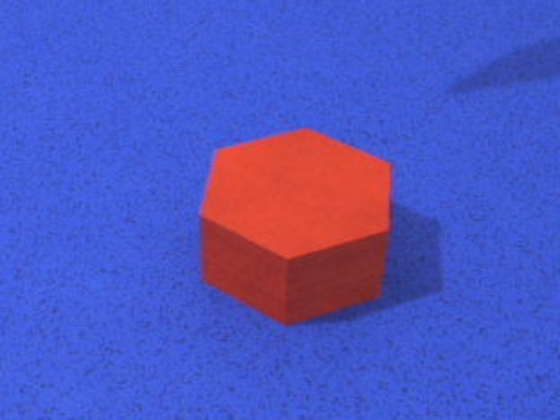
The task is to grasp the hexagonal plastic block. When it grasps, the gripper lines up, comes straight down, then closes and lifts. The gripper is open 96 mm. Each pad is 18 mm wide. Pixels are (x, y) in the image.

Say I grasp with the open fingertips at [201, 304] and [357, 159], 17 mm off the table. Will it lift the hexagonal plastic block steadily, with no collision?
Yes.
